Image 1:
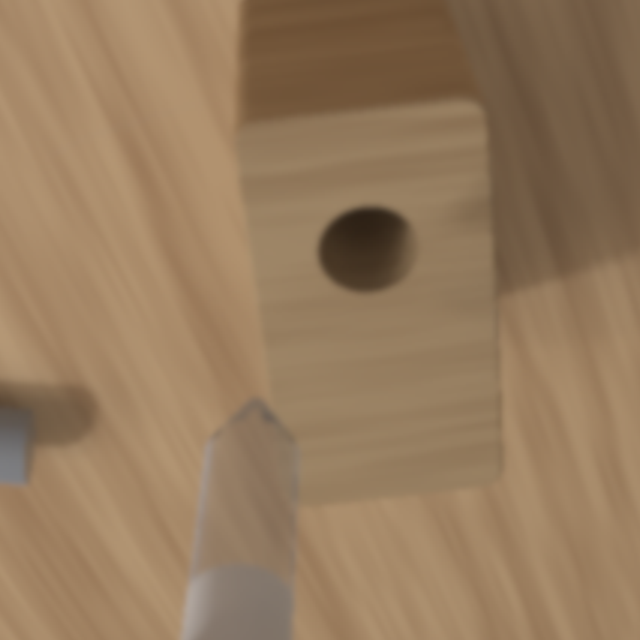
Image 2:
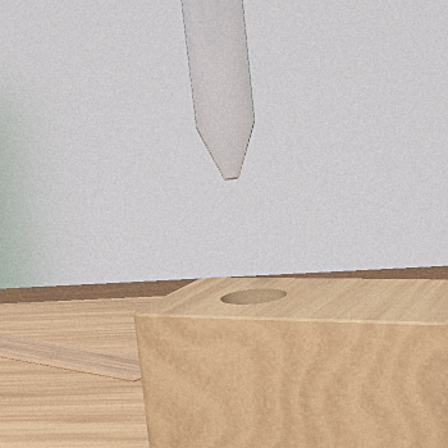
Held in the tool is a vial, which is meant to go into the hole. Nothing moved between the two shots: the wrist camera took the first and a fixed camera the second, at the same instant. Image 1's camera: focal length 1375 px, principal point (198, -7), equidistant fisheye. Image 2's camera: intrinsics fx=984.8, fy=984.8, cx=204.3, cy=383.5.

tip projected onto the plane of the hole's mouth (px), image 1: (256, 292)
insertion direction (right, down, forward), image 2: [0.09, 0.95, 0.30]
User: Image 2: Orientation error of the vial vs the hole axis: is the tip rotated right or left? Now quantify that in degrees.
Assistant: 1 deg right
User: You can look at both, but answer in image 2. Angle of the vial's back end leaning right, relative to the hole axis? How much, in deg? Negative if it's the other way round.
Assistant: -1
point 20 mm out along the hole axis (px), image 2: (246, 208)
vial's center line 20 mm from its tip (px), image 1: (248, 502)
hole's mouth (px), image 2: (253, 296)
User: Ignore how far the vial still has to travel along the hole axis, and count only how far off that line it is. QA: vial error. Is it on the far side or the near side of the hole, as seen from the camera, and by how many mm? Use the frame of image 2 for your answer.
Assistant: Near side, 18.0 mm
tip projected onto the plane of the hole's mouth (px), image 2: (243, 316)
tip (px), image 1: (256, 406)
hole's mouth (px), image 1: (368, 250)
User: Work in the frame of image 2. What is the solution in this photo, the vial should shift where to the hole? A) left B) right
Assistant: B
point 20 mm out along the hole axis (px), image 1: (378, 323)
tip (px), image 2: (231, 178)
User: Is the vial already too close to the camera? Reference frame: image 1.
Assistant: No
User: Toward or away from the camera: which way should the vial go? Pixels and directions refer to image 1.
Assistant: Toward the camera
